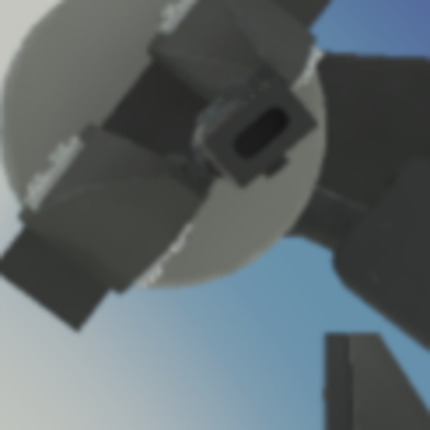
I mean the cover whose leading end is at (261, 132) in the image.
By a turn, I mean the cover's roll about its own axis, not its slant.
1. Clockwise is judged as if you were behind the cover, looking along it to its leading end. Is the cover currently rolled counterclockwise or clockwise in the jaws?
Counterclockwise
